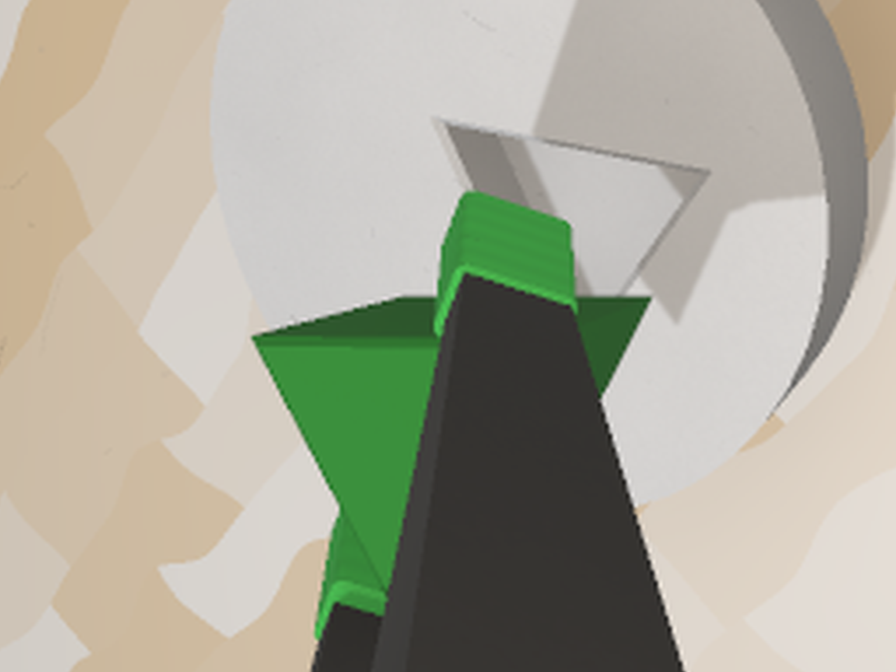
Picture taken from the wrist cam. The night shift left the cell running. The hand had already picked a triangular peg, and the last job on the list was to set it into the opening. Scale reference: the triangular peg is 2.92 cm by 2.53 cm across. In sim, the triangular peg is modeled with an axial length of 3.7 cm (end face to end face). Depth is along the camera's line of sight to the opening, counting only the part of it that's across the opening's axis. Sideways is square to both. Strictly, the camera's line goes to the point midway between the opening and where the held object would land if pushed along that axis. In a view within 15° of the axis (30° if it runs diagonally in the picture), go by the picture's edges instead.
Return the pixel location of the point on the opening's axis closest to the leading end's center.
[464, 292]
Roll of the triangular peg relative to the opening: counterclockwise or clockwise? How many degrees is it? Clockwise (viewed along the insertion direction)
11° counterclockwise
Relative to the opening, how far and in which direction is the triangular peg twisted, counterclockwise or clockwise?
It's twisted 11° counterclockwise.
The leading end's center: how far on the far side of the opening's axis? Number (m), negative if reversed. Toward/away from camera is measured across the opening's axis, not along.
-0.0010
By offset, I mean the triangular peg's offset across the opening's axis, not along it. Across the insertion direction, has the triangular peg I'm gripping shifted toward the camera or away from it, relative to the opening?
It has shifted toward the camera.
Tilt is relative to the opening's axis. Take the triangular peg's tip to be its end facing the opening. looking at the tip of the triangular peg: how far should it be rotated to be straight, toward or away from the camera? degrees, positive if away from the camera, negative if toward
-17°
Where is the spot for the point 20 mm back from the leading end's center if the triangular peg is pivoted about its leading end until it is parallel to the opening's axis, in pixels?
[435, 449]
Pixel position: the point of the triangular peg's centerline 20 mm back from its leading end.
[464, 403]
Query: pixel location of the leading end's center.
[530, 372]
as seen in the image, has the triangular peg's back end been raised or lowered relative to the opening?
it's been raised.
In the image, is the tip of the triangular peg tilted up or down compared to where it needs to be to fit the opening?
down
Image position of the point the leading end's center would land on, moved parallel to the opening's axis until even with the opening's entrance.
[620, 298]
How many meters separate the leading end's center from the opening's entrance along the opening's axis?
0.0236 m
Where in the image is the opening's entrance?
[560, 228]
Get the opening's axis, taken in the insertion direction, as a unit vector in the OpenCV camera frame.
[0.50, -0.18, 0.84]
